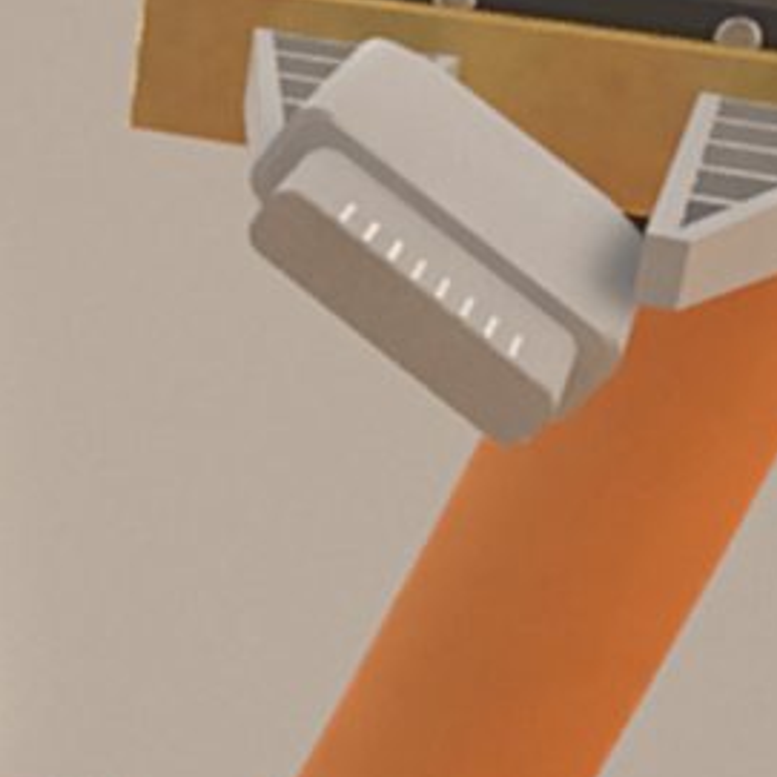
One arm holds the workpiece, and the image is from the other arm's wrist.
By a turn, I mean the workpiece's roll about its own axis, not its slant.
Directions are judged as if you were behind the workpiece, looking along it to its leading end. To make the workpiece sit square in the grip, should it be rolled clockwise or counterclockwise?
clockwise
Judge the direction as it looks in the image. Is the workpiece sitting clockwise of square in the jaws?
yes
